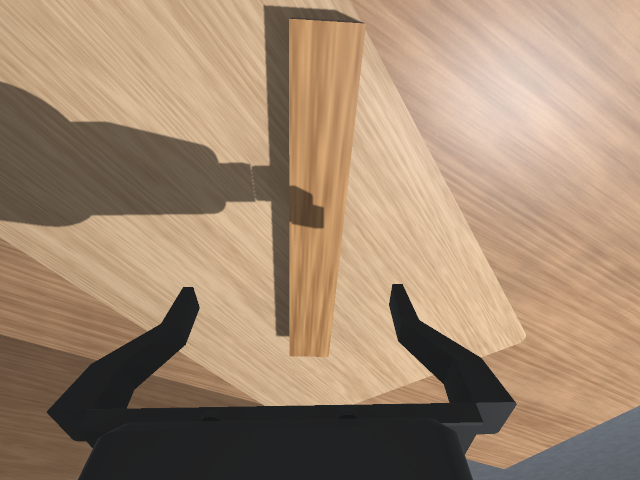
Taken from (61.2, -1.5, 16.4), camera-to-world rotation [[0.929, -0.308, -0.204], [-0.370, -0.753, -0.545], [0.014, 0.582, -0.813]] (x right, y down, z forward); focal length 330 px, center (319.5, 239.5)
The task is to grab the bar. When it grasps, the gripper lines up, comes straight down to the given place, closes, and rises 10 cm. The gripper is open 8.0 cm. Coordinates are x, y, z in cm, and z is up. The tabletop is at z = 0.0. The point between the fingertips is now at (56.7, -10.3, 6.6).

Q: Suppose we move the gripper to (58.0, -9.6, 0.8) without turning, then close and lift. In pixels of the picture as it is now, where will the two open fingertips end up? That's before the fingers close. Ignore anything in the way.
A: (242, 202) and (391, 201)

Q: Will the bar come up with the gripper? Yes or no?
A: Yes

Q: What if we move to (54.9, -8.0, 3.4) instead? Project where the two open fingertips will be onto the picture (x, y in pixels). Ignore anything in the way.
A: (157, 225) and (329, 223)

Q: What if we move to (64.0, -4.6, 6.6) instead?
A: (306, 89) and (596, 86)
